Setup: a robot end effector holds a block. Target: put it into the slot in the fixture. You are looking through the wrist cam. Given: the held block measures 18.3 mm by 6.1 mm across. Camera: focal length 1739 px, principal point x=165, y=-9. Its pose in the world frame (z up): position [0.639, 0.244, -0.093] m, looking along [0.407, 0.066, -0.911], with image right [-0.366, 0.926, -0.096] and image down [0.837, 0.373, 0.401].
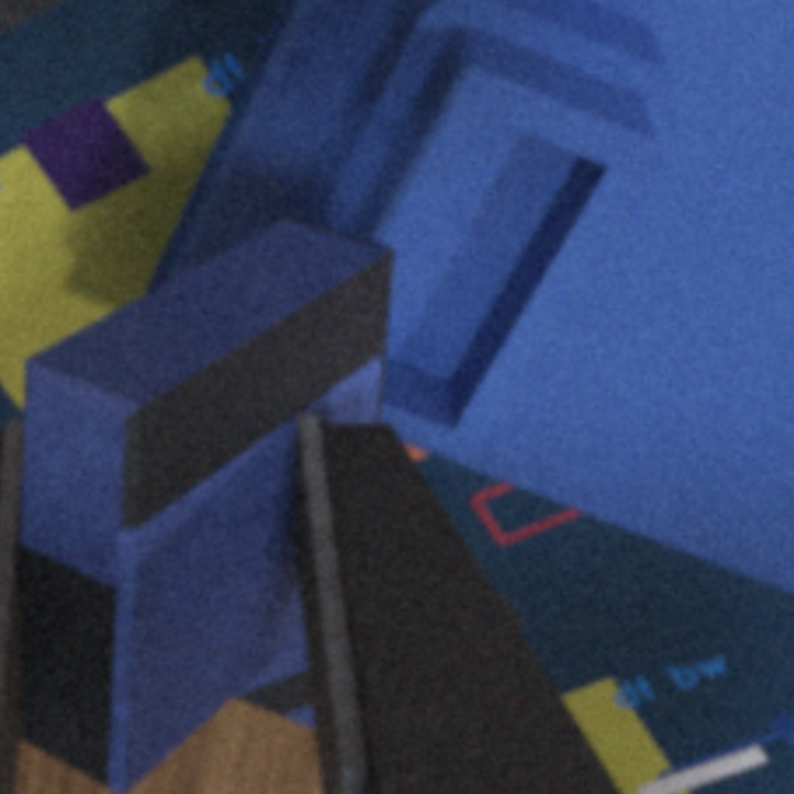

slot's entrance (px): x=468, y=280
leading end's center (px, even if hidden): x=333, y=393
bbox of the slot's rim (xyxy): [338, 117, 608, 430]
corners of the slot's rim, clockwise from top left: x=485, y=117, x=608, y=166, x=453, y=430, x=338, y=385
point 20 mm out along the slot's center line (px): x=495, y=520
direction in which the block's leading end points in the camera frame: [0.58, -0.18, 0.79]

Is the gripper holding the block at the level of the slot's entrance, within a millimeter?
no
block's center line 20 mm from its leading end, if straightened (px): x=329, y=690
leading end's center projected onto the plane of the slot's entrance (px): x=334, y=282

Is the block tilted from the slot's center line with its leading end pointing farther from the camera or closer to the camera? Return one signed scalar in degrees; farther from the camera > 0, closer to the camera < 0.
13

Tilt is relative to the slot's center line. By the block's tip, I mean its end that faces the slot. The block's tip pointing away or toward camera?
away

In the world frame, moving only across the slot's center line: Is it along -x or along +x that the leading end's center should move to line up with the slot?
-x

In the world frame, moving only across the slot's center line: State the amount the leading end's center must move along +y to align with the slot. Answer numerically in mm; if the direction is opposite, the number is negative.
6.8

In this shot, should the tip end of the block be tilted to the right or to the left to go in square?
It should be tilted to the left.

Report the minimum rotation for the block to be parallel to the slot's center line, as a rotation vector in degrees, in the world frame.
[-32, -2, 0]

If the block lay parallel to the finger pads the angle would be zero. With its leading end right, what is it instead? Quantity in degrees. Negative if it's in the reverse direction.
36

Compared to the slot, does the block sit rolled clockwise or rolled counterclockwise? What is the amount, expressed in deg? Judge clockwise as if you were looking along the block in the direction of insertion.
counterclockwise, 22 degrees

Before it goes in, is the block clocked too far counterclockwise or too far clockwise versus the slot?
counterclockwise
